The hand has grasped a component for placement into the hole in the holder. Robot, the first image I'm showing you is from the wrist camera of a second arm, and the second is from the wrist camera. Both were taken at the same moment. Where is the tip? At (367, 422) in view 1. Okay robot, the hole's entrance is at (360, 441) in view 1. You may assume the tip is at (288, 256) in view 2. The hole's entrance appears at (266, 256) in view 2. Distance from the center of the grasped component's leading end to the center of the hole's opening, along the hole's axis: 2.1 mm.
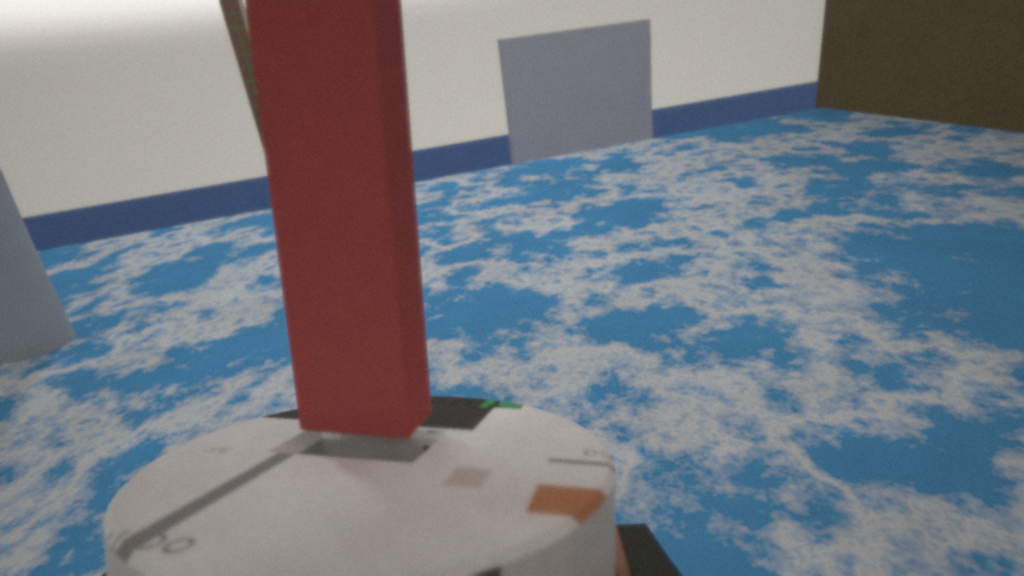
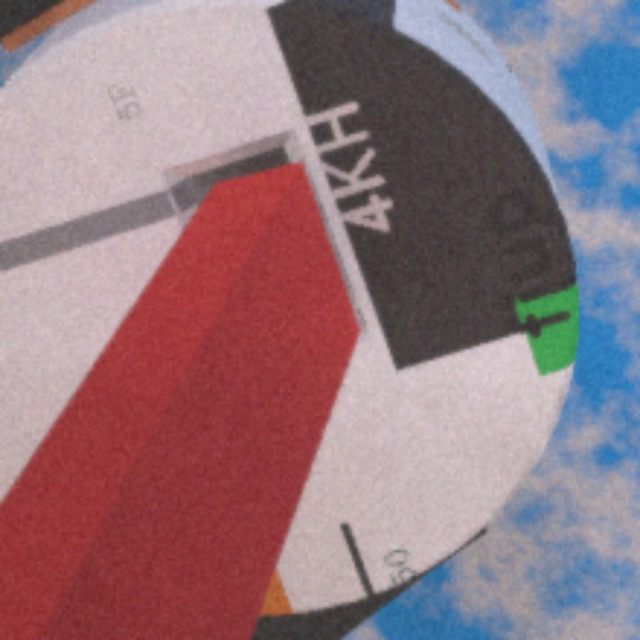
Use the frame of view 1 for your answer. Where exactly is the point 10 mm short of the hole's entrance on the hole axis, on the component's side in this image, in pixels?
(358, 375)

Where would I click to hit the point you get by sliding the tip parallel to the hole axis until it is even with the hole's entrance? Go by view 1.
(368, 435)

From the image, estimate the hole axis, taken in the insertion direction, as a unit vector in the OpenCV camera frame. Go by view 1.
[0.01, 1.00, 0.07]

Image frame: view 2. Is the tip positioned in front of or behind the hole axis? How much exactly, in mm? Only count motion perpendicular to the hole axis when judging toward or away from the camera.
in front, 1.3 mm

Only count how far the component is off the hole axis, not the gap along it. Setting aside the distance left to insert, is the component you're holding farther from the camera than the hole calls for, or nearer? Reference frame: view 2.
Nearer

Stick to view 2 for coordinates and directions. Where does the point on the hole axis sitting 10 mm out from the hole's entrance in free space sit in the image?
(257, 296)

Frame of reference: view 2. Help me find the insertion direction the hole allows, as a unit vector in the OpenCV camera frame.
[0.01, -0.22, 0.97]

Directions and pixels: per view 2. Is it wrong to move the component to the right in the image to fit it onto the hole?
Yes

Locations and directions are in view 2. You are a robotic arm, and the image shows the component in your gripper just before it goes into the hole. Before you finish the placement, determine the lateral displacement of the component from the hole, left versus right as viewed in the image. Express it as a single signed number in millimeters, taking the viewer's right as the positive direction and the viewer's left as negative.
+2.1 mm

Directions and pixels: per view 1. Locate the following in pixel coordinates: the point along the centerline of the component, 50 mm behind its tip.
(333, 81)

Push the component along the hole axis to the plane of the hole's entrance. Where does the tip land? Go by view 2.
(290, 248)

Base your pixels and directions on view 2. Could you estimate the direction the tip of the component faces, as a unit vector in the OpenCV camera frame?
[0.15, -0.27, 0.95]

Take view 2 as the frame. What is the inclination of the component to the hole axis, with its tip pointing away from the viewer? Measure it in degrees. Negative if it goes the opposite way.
-5

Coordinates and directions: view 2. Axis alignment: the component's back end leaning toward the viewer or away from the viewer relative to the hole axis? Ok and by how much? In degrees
away, 5°

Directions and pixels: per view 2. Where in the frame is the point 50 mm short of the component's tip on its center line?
(134, 566)

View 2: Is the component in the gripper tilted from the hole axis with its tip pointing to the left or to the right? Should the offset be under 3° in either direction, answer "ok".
right

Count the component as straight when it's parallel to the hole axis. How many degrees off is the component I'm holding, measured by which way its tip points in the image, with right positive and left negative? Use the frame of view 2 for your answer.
7°
